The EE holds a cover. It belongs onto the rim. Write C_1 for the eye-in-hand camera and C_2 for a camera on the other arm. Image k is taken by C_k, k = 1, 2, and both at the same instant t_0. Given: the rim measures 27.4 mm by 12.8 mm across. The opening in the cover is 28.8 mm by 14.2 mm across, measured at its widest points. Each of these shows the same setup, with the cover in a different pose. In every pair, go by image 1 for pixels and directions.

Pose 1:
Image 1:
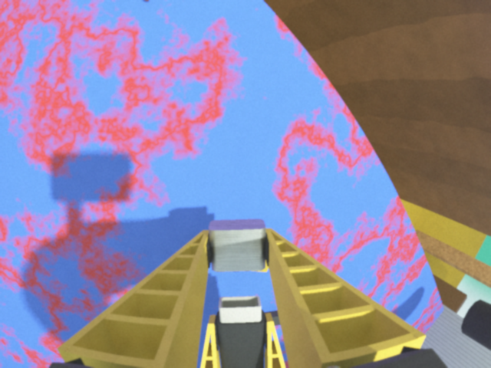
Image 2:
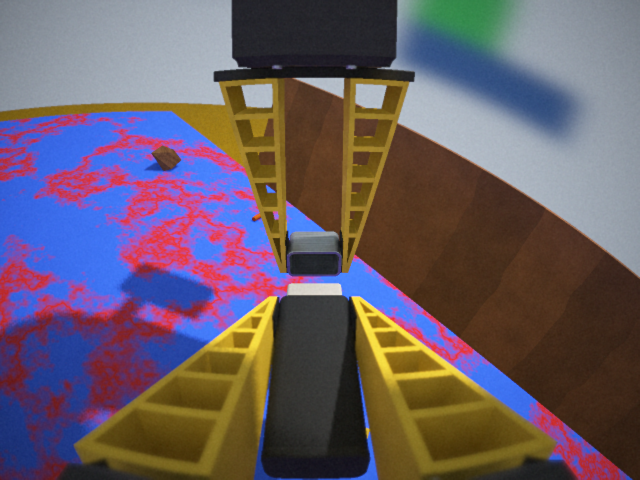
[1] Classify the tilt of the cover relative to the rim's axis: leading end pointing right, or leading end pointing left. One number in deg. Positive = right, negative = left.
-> 0
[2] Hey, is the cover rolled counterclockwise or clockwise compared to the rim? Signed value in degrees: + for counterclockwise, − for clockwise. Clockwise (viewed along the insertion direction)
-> 0
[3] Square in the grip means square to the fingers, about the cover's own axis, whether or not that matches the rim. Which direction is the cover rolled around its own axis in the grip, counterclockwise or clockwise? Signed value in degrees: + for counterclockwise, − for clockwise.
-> 0
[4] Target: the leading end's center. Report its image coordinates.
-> (238, 264)
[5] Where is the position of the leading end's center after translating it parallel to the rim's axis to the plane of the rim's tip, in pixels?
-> (239, 301)

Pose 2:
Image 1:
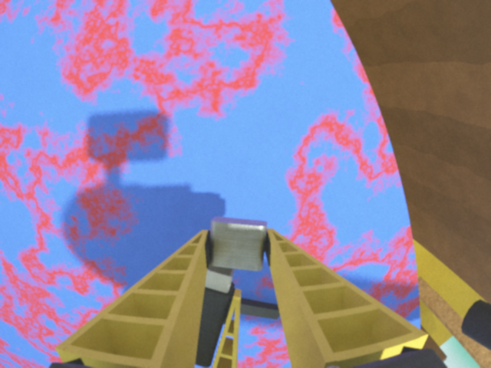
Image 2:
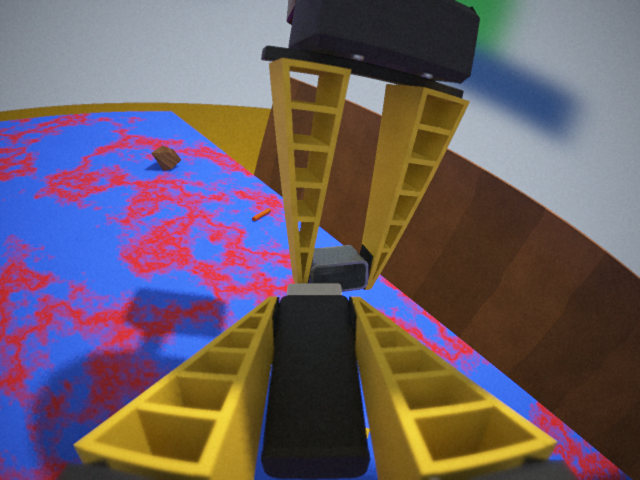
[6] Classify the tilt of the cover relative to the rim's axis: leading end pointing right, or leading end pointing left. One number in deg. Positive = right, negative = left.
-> 10
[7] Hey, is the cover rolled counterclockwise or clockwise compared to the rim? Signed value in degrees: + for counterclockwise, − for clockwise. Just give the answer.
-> -1
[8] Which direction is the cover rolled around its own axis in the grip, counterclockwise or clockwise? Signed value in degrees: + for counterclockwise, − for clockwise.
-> -8
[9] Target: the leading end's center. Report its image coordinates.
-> (236, 263)
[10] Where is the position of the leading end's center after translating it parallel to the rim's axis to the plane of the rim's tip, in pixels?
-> (233, 275)

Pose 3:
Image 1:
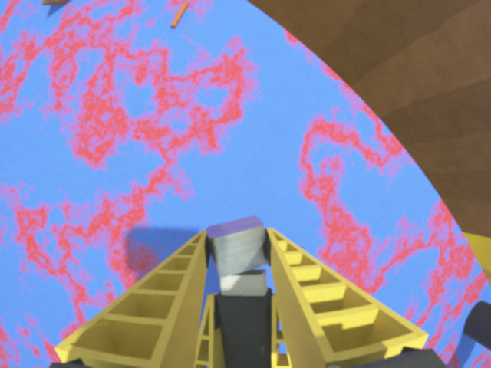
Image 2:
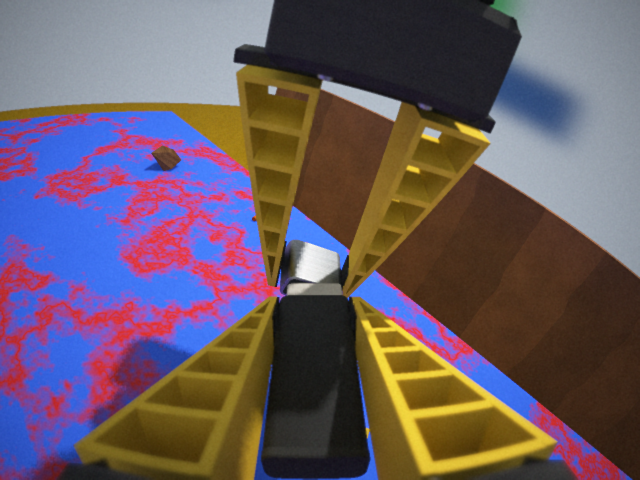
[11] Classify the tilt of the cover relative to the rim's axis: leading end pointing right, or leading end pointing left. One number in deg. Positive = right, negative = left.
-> 5
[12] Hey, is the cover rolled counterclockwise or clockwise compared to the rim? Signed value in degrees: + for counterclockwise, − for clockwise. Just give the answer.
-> 27
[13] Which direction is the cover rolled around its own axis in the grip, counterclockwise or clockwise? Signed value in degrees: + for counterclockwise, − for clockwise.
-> 15
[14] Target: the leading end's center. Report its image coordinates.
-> (241, 264)
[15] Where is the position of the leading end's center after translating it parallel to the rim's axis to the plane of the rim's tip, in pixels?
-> (241, 271)

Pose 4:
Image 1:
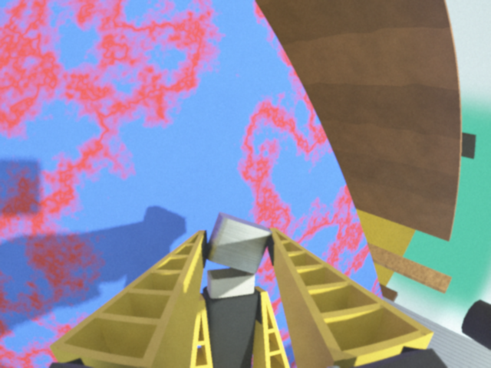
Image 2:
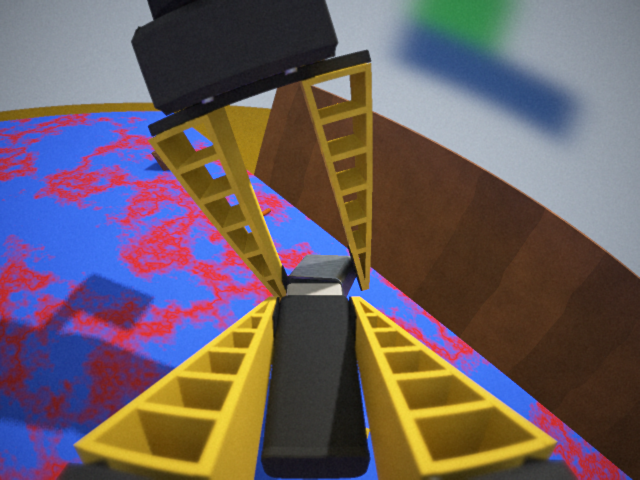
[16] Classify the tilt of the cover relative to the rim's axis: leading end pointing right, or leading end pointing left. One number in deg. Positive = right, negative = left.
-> -18
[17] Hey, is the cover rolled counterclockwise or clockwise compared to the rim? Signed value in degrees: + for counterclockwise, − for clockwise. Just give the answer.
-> -8
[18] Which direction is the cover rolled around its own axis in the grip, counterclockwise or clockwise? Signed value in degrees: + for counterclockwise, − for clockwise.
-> 10
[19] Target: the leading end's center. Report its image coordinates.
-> (230, 262)
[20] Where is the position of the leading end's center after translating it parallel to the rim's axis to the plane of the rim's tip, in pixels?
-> (230, 270)
